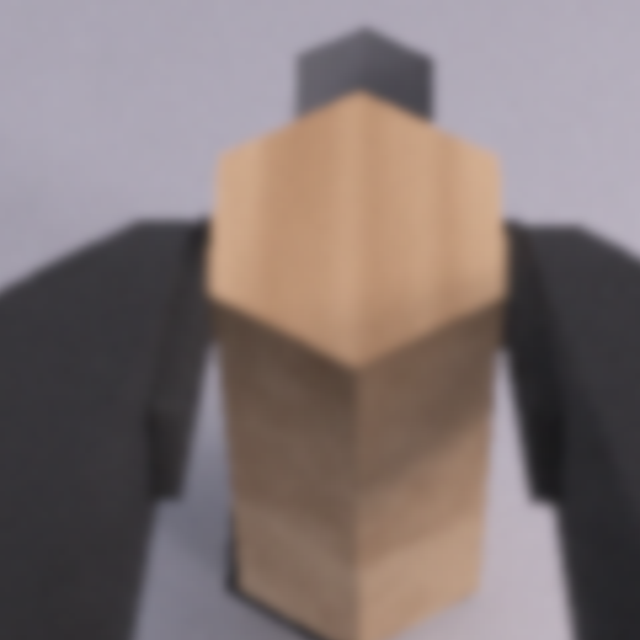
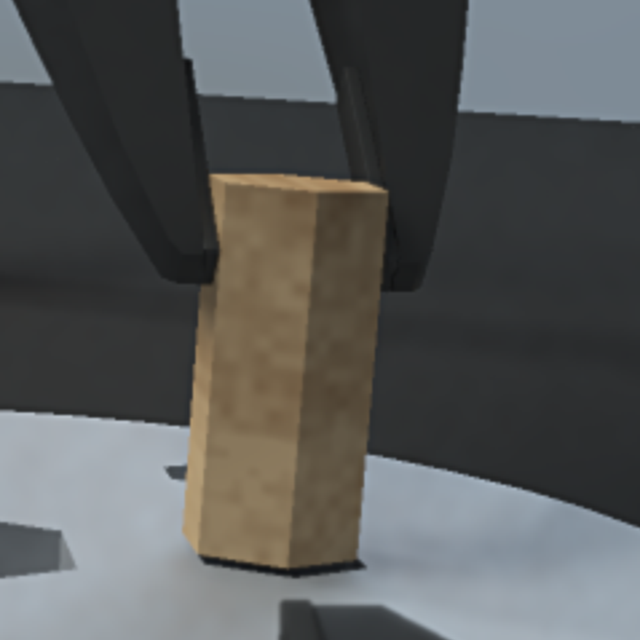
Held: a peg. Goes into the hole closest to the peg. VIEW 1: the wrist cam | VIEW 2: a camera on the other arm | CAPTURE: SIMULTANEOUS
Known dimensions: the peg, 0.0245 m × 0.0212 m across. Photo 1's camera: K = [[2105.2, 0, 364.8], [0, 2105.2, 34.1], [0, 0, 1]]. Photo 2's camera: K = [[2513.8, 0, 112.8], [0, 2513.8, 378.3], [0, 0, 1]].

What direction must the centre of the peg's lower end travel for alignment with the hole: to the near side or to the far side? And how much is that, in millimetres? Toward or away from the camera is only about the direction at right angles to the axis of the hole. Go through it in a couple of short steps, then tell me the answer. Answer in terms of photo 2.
Photo 2: tip at (268,546), hole at (277,555)
Photo 1: tip at (361,527), hole at (347,531)
Let g be the gap along the axis, d the offset away from photo 2's camera, and s the offset to the right in photo 2
s ≈ -1.3 mm
In photo 2 it looks 1.1 mm out along the axis: 0.97 g + 0.23 d = 1.1
In photo 1 it looks 0.4 mm out along the axis: 0.45 g - 0.87 d + 0.2 s = 0.4
Solving: g = 1.2 mm, d = -0.2 mm
Final answer: 0.2 mm to the far side

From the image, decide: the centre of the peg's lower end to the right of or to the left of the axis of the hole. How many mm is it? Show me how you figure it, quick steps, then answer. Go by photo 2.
Tip at (268,546), hole at (277,555)
Gap along the axis ≈ 1.2 mm
Pushed straight in, it lands at (268,554)
Its miss has a component of 9.6 px left
Scale that way ≈ 7.55 px/mm
Offset = 9.6 / 7.55 = 1.3 mm
Final answer: 1.3 mm left

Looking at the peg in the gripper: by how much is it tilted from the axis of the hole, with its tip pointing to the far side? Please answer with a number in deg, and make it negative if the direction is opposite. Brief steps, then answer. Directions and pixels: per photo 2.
If it were straight, the peg would be seen about 77° from end-on
It's seen about 77° from end-on
Its back end leans 77 - 77 = 0°
Final answer: 0

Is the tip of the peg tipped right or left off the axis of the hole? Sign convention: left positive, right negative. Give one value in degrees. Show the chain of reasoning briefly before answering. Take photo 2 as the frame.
Tip at (268,546)
30 mm back along its center line: (286,322)
If it were straight, that would be at (283,322)
The difference has a component of 2.7 px right
At about 7.67 px/mm, that's 2.7 / 7.67 = 0.4 mm
Its back end leans asin(0.4 / 30) = 1° that way, so its tip points left
Final answer: 1
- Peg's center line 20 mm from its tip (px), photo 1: (359,416)
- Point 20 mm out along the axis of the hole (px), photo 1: (347,421)
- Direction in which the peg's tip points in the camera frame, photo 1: [0.00, 0.64, 0.77]
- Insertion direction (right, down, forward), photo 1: [-0.01, 0.64, 0.77]
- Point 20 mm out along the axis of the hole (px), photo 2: (287,406)
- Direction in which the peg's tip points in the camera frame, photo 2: [-0.07, 0.98, 0.16]
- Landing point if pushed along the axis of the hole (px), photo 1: (360,533)

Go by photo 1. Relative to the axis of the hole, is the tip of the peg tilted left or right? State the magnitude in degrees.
1 degree right
